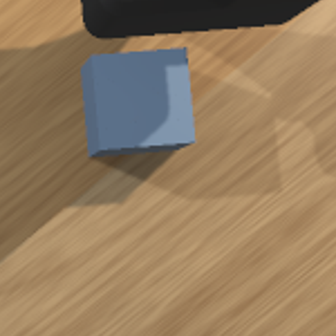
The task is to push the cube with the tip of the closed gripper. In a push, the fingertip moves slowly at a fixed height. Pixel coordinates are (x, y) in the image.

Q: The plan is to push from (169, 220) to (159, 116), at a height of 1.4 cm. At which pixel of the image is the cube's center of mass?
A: (136, 104)

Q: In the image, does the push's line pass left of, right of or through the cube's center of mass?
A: Right of it

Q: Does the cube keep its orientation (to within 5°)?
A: No.
